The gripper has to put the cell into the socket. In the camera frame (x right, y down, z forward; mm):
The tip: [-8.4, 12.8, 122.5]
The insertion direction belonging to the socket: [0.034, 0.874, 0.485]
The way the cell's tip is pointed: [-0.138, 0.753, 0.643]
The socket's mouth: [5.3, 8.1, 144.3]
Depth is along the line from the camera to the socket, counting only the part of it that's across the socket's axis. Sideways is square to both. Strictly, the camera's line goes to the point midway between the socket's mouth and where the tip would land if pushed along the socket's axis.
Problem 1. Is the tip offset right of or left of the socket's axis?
Left
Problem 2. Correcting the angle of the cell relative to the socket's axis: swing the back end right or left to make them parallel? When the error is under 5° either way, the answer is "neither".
Left
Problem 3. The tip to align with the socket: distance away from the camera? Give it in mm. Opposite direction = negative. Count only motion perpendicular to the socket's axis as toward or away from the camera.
20.8
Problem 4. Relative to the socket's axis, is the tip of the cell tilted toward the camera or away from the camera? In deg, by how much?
Away, 11.9°
